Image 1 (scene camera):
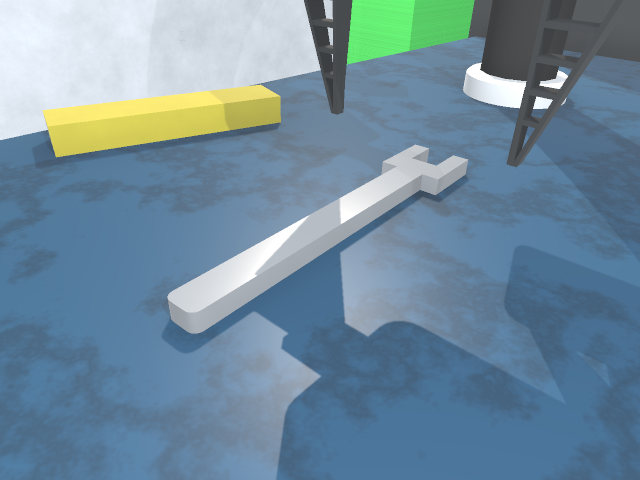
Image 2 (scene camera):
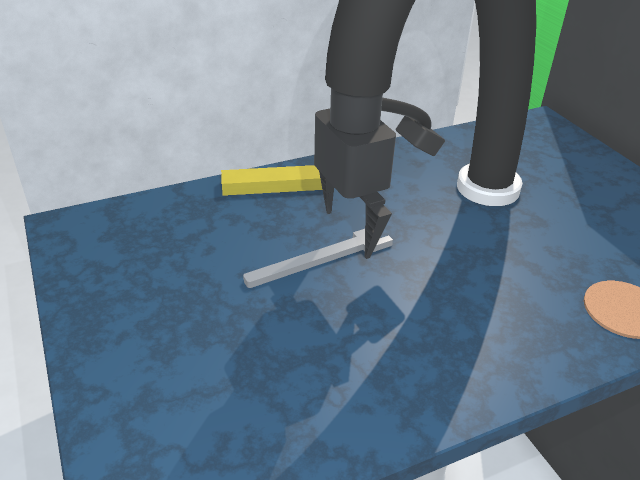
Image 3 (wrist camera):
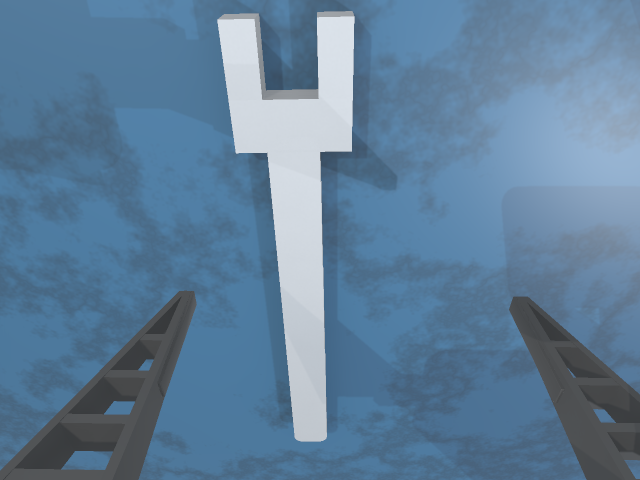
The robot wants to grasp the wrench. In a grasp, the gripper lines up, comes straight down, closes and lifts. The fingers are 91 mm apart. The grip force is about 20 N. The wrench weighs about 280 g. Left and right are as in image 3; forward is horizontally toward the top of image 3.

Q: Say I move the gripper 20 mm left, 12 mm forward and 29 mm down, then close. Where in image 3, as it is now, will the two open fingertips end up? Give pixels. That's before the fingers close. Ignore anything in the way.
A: [148, 211] and [426, 216]

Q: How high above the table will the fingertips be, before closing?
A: 14 mm

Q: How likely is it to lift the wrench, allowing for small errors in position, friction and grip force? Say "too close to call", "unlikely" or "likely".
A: unlikely

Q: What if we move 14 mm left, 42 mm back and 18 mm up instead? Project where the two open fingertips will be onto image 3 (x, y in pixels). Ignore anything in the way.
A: [156, 438] and [451, 443]

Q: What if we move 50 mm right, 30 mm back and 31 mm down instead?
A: [357, 301] and [595, 305]
